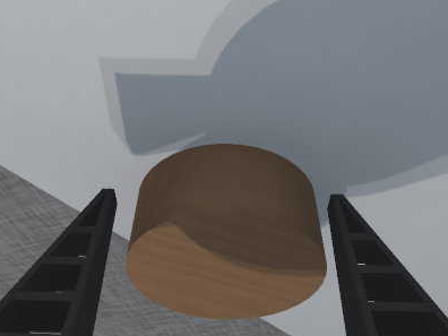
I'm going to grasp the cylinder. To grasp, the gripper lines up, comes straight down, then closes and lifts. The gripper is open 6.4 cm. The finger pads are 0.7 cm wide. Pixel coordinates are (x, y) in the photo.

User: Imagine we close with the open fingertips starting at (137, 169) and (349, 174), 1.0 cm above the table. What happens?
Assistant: It slips out as the fingers close.
